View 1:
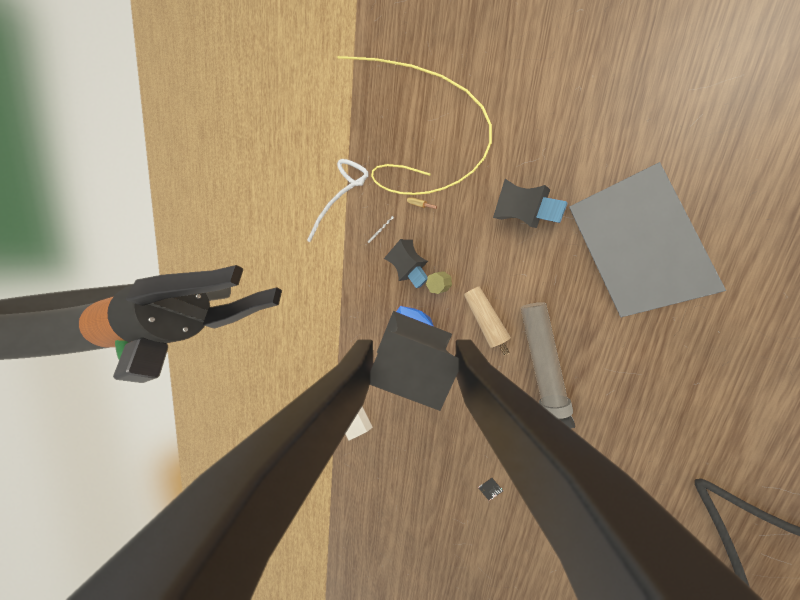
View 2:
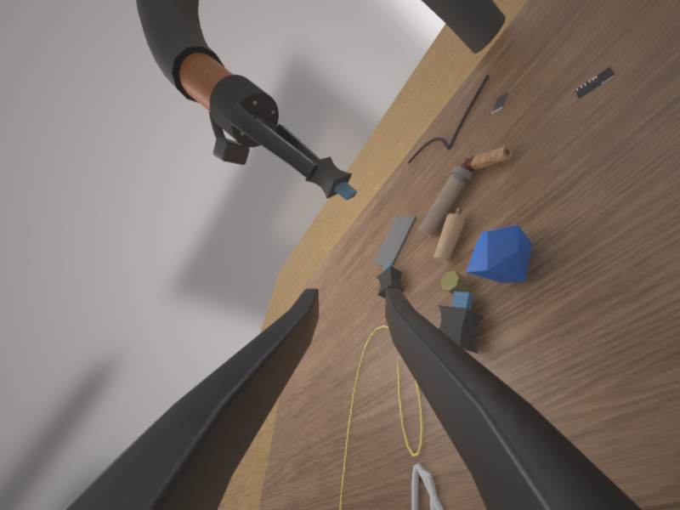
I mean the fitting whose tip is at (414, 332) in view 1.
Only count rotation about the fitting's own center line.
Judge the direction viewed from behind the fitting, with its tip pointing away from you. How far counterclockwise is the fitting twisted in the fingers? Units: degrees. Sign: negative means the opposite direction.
-22
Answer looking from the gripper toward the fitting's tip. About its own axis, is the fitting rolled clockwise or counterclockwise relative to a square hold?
clockwise
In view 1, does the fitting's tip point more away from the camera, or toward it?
away
